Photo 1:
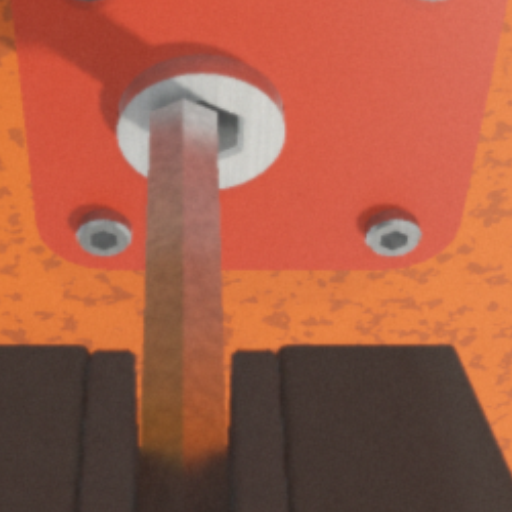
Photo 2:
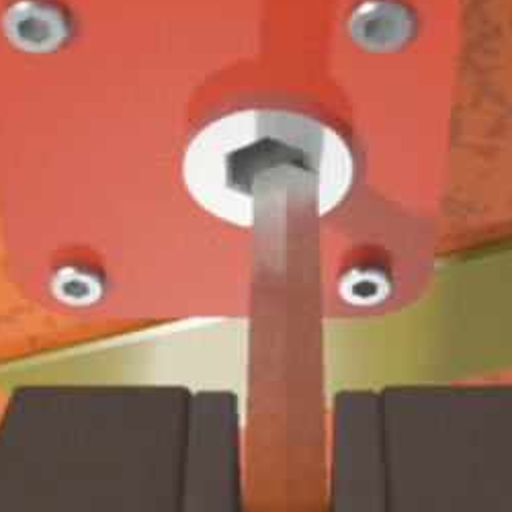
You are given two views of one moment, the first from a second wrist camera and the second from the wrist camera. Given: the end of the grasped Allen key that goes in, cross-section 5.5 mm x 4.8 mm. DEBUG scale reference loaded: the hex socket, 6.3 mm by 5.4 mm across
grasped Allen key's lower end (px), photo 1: (183, 122)
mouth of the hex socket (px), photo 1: (201, 134)
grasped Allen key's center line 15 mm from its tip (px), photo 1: (183, 297)
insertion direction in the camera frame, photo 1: [0.00, -0.61, 0.79]
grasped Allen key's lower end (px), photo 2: (285, 185)
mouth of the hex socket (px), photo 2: (267, 171)
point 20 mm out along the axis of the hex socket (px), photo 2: (264, 415)
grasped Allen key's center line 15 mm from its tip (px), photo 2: (285, 360)
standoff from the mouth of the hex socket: 0.1 mm
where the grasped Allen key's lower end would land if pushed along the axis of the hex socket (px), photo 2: (285, 184)
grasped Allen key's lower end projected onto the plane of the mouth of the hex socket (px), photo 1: (183, 121)
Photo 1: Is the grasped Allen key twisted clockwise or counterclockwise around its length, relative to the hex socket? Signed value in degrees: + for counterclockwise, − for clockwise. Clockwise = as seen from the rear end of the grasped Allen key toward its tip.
0
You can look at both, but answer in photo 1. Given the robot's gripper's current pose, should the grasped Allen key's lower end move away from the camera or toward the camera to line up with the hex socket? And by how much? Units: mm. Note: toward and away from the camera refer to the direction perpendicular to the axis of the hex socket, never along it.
1.4 mm away
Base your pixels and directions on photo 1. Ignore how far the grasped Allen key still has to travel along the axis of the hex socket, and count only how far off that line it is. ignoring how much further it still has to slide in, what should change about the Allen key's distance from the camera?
make it farther
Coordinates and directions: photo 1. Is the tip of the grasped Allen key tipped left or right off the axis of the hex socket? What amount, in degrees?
0°
